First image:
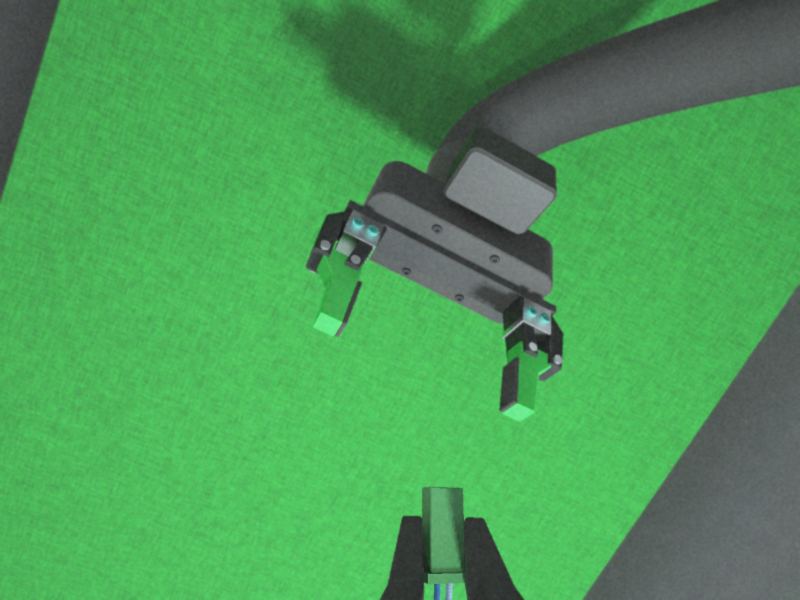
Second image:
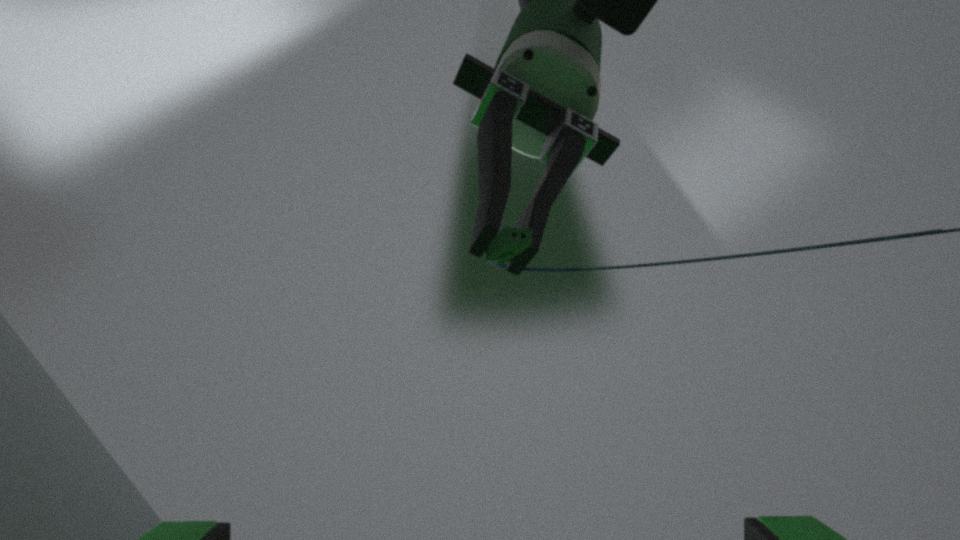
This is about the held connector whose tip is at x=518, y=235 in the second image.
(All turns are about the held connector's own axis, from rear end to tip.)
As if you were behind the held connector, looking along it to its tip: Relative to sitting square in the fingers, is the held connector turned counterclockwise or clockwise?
Clockwise
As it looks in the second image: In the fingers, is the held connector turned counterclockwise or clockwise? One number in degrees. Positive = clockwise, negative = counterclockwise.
-23
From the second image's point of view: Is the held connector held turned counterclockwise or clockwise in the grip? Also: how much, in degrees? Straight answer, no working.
Counterclockwise, 23°
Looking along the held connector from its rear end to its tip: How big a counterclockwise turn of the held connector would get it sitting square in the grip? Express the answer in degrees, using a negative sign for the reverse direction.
23
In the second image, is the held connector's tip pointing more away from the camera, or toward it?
Toward
